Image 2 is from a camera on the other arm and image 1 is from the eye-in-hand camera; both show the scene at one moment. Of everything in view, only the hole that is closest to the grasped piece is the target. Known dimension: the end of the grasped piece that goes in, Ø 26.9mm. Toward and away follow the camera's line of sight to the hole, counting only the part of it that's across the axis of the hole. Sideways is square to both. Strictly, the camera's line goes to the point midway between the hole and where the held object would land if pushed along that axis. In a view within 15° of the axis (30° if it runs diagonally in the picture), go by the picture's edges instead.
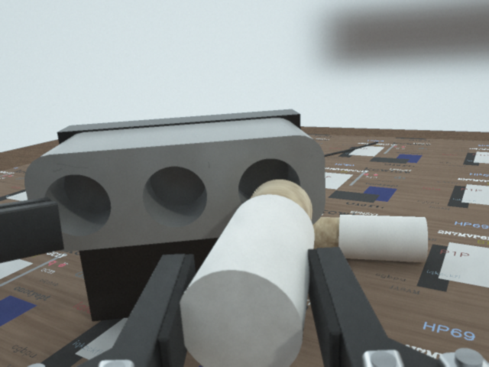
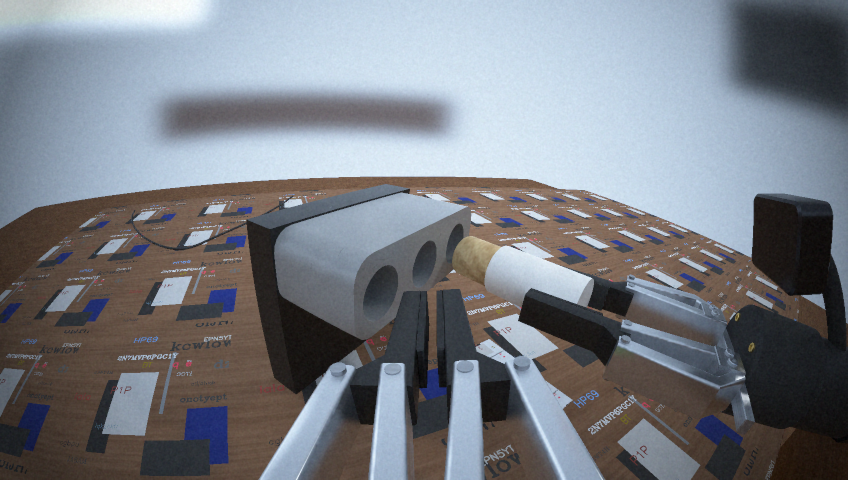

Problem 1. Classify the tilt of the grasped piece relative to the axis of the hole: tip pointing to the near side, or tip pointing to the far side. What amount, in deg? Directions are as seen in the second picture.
16° to the far side
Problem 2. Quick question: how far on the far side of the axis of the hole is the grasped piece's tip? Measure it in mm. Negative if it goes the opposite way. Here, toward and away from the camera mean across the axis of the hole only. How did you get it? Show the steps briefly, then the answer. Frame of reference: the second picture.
The second picture: tip at x=464, y=254, hole at x=455, y=243
The first picture: tip at x=280, y=209, hole at x=269, y=189
Let g be the gap along the axis, d the offset away from the second picture's camera, and s the offset downward in the second picture
s ≈ 5.3 mm
In the second picture it looks 8.2 mm out along the axis: 0.94 g + 0.34 d = 8.2
In the first picture it looks 0.4 mm across the axis (right is positive): 0.7 d - 0.72 s = 0.4
Solving: g = 6.5 mm, d = 6.0 mm
Answer: 6.0
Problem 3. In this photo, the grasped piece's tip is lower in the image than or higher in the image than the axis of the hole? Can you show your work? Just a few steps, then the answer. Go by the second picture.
Tip at x=464, y=254, hole at x=455, y=243
Gap along the axis ≈ 6.5 mm
Pushed straight in, it lands at x=456, y=252
Its miss has a component of 7.8 px toward the bottom of the picture
Scale that way ≈ 1.49 px/mm
Offset = 7.8 / 1.49 = 5.2 mm
Answer: Lower
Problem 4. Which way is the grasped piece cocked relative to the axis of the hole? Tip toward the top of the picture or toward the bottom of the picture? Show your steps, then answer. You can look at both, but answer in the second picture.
Tip at x=464, y=254
50 mm back along its center line: x=528, y=281
If it were straight, that would be at x=536, y=274
The difference has a component of 8.4 px toward the bottom of the picture
At about 1.63 px/mm, that's 8.4 / 1.63 = 5.2 mm
Its tail end leans asin(5.2 / 50) = 6° that way, so its tip points toward the top of the picture
Answer: Up
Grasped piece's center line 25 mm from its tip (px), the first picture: x=272, y=231
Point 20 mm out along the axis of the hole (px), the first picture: x=277, y=204
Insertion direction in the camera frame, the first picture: [-0.09, -0.28, 0.96]
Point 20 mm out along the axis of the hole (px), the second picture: x=483, y=251
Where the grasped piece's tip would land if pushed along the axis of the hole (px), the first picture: x=278, y=204
